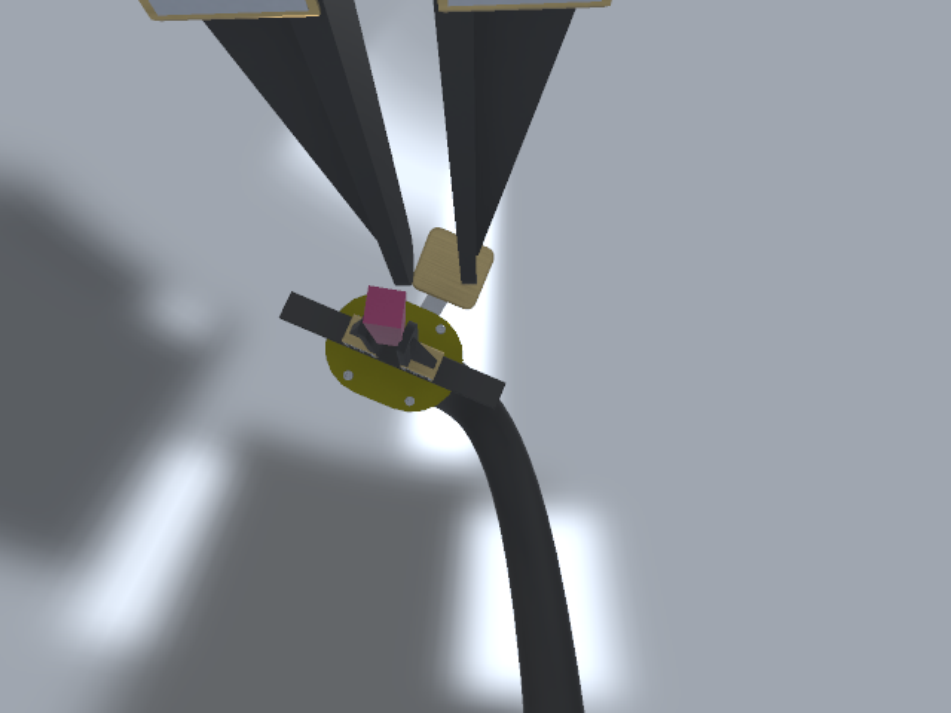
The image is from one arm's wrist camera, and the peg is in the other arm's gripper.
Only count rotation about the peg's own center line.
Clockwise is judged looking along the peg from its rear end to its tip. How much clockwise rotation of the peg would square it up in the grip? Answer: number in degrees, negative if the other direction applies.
-15
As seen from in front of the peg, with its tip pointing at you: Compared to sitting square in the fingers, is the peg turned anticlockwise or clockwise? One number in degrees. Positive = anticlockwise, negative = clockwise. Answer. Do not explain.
+15
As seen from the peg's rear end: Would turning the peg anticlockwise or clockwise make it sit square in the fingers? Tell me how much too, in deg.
anticlockwise, 15°
